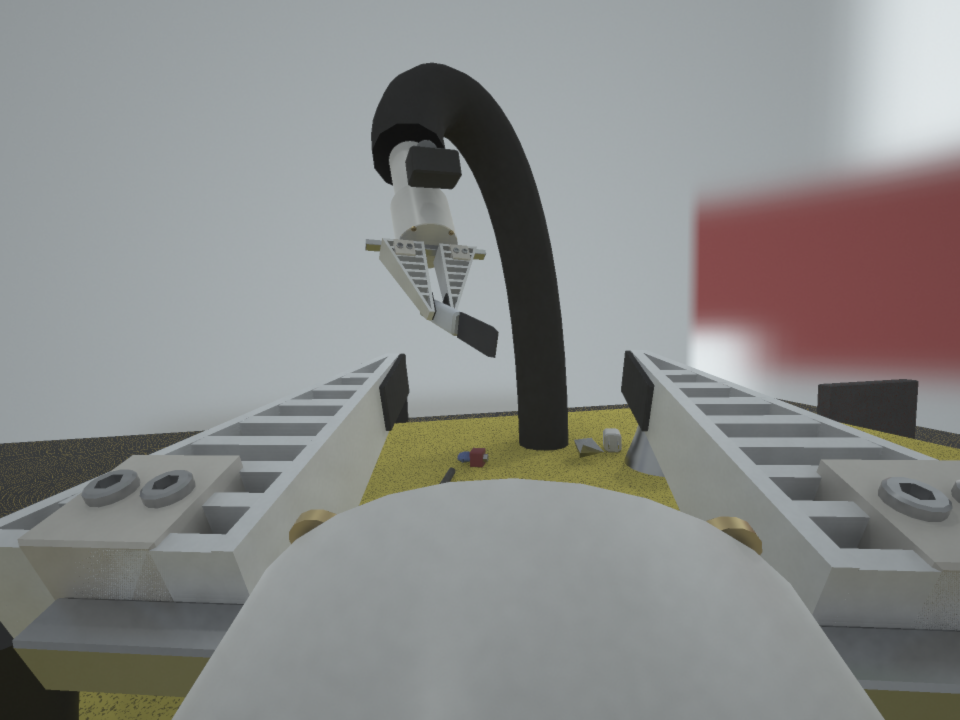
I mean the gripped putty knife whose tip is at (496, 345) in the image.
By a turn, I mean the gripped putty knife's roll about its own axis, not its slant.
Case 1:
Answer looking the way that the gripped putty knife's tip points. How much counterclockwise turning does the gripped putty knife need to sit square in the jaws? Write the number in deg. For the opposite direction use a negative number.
-1.7
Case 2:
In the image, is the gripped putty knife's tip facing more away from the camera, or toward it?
Toward
